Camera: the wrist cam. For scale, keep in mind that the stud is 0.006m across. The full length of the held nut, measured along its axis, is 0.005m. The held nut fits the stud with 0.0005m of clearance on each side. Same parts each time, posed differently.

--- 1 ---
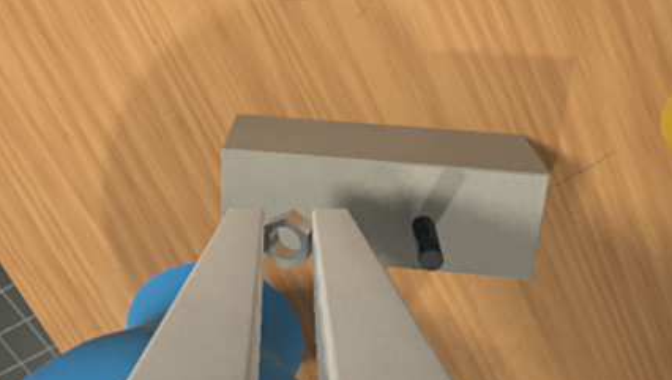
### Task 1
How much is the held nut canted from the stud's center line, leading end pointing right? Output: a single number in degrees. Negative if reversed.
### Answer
14.3
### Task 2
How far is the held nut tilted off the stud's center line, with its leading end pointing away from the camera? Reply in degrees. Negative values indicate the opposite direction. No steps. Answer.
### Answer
12.2
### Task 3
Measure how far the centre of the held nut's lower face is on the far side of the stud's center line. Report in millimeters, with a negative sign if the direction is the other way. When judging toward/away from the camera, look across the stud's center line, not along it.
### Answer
-15.8

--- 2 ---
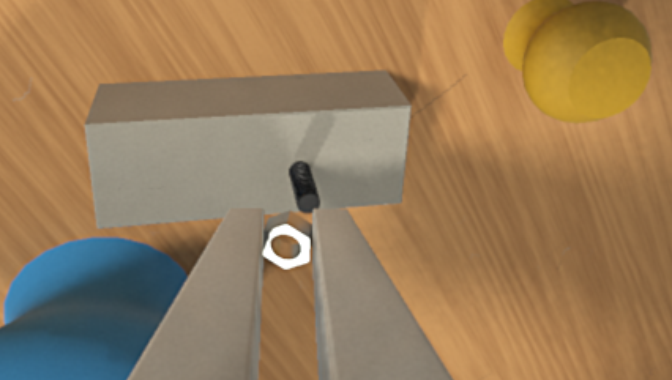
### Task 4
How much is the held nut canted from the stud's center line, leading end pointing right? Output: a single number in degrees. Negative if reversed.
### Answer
18.2
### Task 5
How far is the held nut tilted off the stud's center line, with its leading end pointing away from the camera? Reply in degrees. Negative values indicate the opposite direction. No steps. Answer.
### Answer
5.0
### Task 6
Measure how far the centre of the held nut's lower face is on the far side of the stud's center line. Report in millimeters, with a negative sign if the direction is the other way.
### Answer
-5.3

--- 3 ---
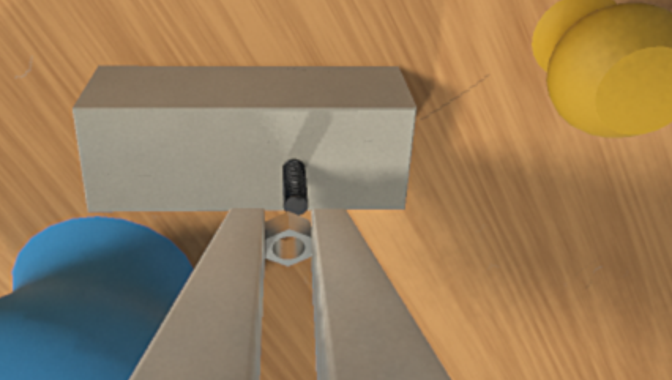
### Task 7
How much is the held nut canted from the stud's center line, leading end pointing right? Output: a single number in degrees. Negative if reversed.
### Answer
-1.4
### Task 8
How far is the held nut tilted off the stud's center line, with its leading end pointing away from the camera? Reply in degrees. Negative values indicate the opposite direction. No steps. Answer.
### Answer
-5.7
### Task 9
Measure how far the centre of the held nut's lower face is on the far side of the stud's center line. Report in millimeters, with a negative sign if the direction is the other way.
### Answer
-0.2

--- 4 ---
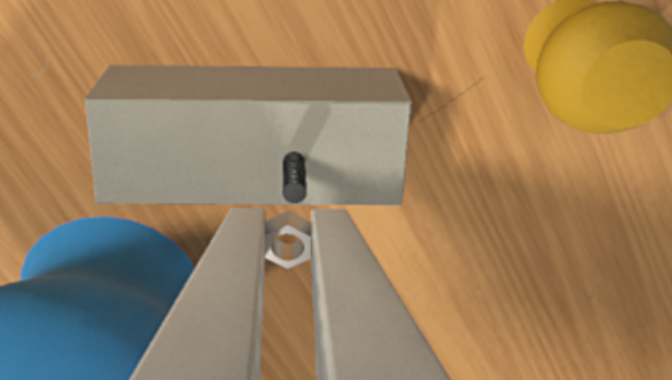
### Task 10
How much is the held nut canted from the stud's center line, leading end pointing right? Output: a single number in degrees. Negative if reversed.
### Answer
2.3
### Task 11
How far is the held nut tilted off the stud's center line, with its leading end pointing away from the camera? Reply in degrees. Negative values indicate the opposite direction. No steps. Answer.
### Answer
-1.1
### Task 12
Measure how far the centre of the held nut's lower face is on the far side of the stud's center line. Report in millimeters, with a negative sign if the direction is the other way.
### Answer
0.2

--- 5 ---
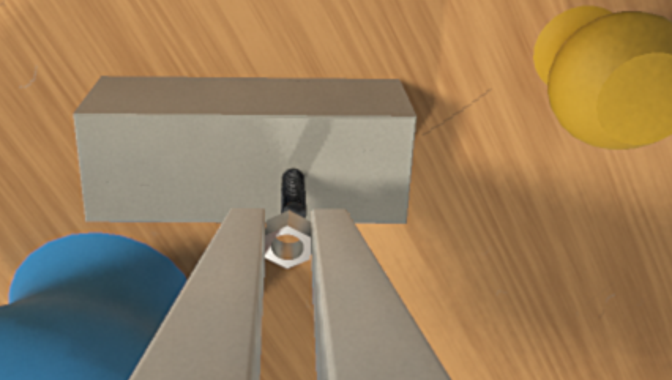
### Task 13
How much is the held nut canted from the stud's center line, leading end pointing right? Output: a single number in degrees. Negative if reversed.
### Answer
3.4
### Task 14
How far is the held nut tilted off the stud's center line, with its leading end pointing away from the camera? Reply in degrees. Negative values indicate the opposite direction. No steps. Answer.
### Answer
-2.8
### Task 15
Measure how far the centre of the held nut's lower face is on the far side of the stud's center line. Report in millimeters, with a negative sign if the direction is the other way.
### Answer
0.0

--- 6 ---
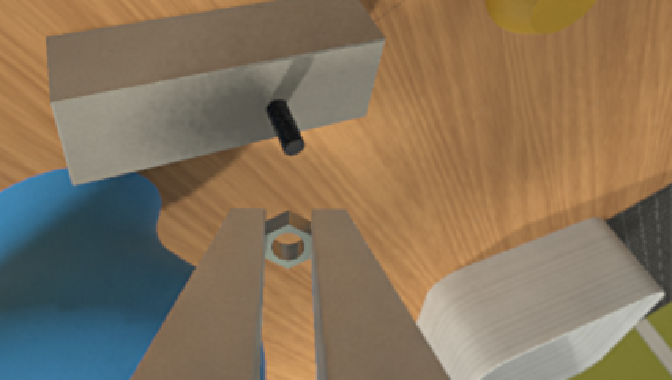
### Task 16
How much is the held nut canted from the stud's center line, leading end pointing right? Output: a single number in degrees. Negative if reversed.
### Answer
12.4
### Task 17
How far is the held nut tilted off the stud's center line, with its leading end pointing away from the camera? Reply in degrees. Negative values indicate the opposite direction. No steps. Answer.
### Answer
27.8
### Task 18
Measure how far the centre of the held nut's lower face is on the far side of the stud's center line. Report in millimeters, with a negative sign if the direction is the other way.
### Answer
-3.4

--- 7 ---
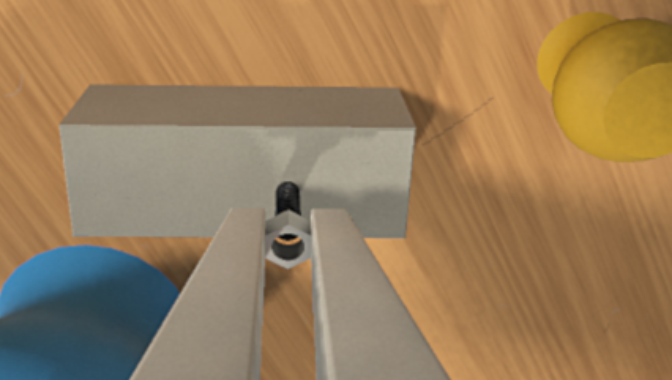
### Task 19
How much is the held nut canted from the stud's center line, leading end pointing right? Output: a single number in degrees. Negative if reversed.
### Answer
0.0
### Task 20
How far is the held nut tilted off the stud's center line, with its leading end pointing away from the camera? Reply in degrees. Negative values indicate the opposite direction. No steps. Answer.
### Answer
0.0
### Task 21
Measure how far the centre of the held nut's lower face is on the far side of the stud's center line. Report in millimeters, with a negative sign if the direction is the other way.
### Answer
0.0

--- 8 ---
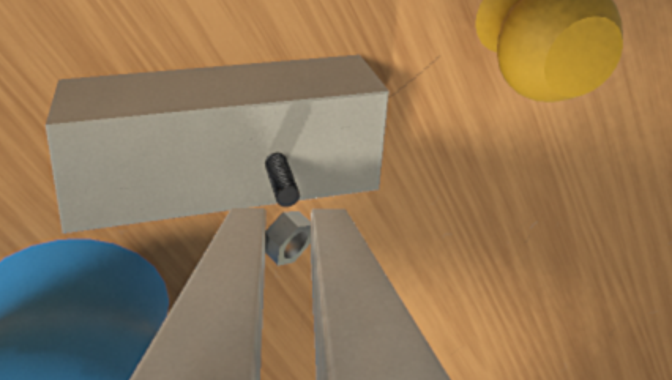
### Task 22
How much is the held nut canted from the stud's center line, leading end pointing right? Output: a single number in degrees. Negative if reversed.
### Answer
-24.8
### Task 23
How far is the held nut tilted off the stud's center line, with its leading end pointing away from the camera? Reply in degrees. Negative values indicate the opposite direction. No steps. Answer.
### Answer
-16.6
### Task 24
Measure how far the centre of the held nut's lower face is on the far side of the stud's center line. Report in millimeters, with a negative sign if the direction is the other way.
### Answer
-1.0
